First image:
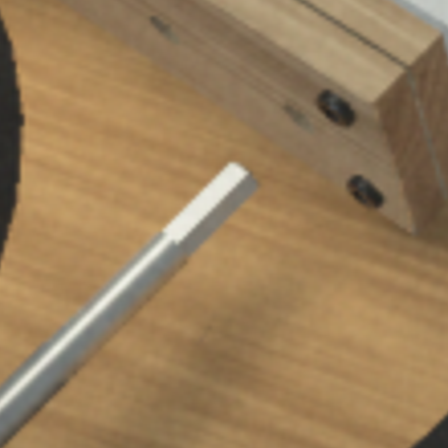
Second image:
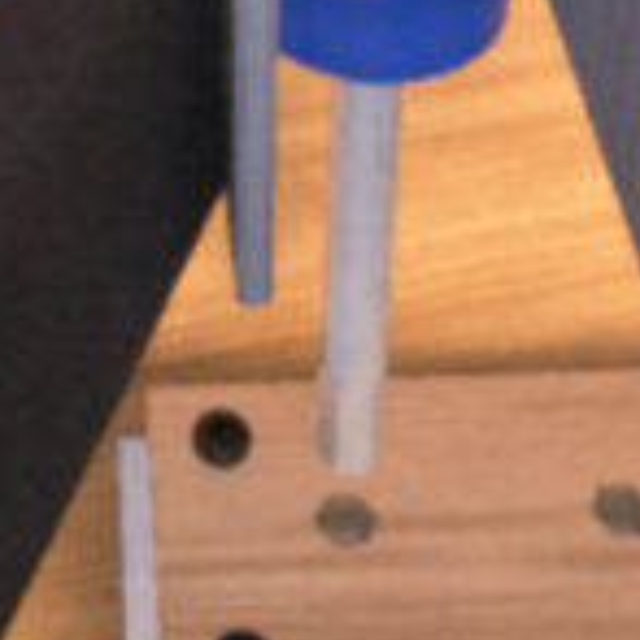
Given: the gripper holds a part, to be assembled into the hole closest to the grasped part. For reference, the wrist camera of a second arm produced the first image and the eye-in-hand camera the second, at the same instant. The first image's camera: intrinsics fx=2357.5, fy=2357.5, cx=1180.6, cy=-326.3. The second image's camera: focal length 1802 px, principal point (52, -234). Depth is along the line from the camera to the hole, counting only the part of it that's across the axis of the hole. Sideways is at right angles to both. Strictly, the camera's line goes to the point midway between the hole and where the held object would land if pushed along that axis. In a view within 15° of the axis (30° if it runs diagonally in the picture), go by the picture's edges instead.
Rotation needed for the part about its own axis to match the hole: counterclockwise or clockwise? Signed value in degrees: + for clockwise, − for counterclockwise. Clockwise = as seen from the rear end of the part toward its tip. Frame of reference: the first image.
0.0
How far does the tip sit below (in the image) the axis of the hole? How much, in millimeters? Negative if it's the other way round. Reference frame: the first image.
0.2
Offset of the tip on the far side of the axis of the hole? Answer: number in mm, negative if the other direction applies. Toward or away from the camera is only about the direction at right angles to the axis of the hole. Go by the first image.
0.0
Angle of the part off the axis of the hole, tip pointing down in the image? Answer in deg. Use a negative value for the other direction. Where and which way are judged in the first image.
0.0
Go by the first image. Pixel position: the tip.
(245, 174)
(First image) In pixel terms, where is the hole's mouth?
(299, 118)
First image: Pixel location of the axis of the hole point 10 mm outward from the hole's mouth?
(230, 187)
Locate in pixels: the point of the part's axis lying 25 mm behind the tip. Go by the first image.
(58, 360)
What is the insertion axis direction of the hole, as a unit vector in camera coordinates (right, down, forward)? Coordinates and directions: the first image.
[0.51, -0.62, 0.60]
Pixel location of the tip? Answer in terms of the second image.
(347, 451)
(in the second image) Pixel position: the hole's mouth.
(346, 519)
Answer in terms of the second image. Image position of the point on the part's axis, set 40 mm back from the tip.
(371, 28)
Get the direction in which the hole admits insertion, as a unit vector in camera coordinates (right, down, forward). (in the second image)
[0.06, 0.83, 0.56]
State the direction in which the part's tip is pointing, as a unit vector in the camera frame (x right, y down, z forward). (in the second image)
[0.06, 0.83, 0.56]
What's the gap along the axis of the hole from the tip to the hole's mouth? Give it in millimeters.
8.0 mm
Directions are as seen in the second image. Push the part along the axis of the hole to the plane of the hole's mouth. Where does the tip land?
(343, 519)
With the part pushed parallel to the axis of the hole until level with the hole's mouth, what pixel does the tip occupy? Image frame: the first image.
(300, 119)
